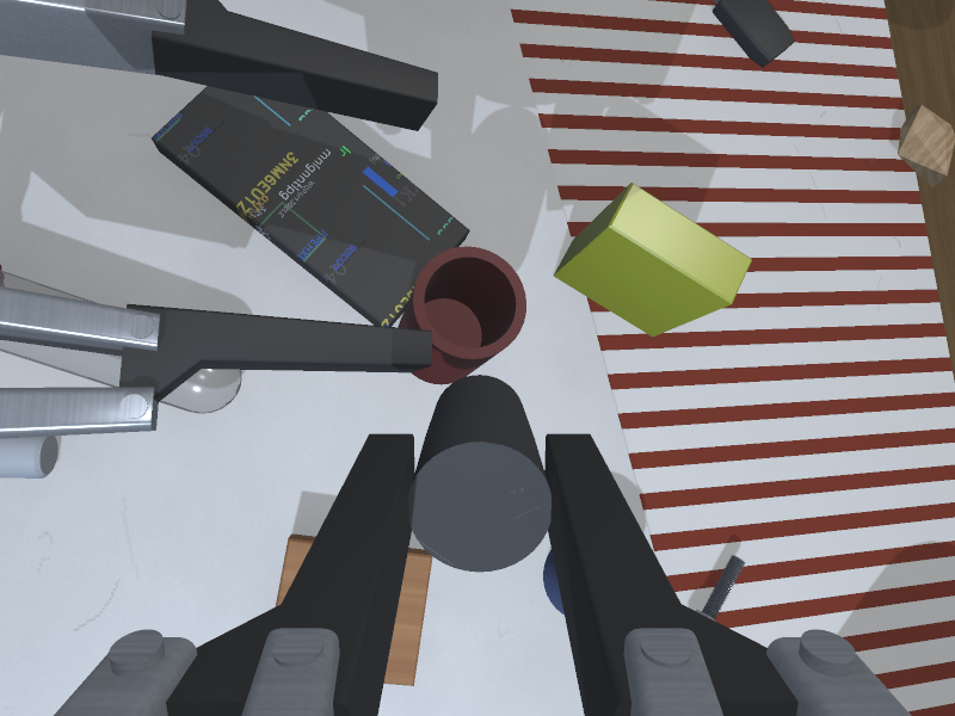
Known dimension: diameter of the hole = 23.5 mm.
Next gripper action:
Tilt the gripped stopper's upper end 10.5° right and 25.5° up in the image, pivoting on its leading end. Shift the gripped stopper 29.7 mm up in the image. Then guide it straight in.
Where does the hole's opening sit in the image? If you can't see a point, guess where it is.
[470, 302]
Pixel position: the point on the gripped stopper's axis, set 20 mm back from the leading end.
[479, 454]
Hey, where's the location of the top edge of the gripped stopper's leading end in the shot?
[479, 374]
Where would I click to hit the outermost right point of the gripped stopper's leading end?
[524, 421]
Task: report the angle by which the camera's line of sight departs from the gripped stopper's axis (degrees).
21.3
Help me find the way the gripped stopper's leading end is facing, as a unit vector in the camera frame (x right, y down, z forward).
[0.00, -0.28, 0.96]
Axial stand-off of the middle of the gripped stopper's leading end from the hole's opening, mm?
8.9 mm
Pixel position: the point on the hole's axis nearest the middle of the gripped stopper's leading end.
[478, 292]
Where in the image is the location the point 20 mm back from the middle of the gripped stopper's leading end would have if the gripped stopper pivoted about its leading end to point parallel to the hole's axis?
[499, 410]
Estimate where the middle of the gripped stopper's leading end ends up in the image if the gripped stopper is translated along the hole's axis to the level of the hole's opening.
[471, 420]
